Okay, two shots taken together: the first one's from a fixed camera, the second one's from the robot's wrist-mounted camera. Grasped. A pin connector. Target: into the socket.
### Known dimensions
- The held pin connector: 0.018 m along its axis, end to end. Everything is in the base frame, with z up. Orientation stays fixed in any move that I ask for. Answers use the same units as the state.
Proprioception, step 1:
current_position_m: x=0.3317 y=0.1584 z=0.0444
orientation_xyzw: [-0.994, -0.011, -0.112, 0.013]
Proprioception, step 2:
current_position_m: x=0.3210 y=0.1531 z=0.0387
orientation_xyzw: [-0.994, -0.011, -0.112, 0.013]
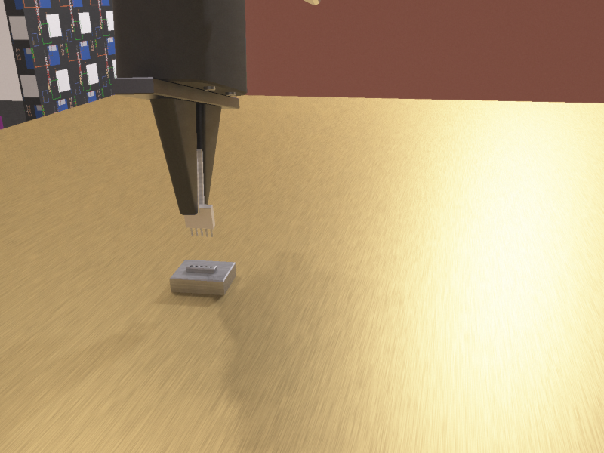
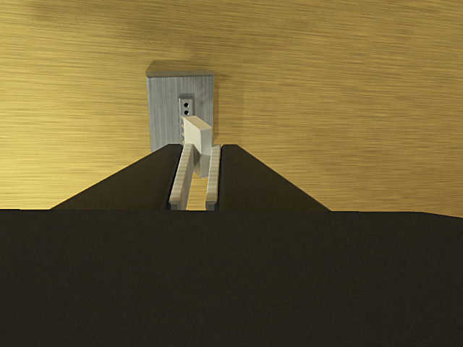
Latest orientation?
[-0.994, -0.011, -0.112, 0.013]
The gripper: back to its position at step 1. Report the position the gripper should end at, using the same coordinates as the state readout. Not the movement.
x=0.3317 y=0.1584 z=0.0444
